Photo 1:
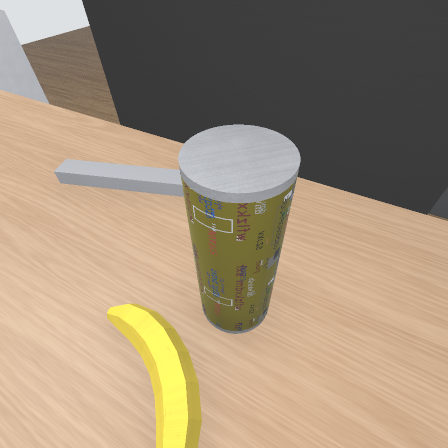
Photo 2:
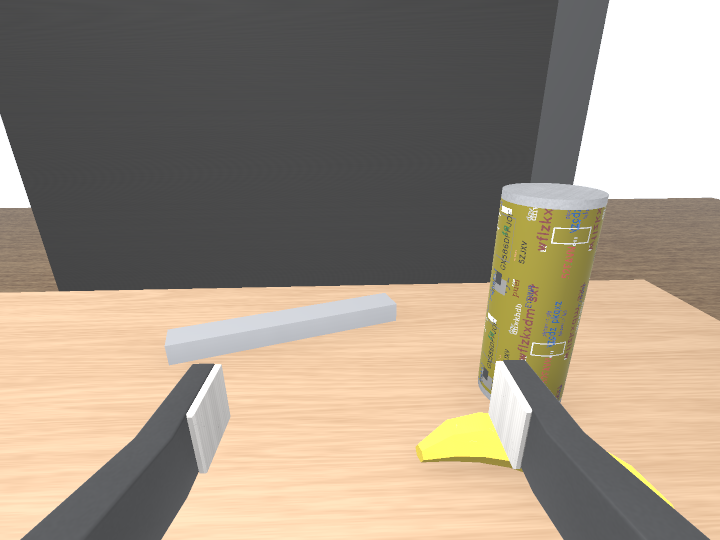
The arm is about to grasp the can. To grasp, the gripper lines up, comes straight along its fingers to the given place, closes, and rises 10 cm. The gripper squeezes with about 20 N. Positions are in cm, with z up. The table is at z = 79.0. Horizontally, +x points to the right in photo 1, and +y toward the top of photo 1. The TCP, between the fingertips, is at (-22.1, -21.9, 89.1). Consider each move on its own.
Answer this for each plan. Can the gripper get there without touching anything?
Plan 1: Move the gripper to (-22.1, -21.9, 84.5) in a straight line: Yes
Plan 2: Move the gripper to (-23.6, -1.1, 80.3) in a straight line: No
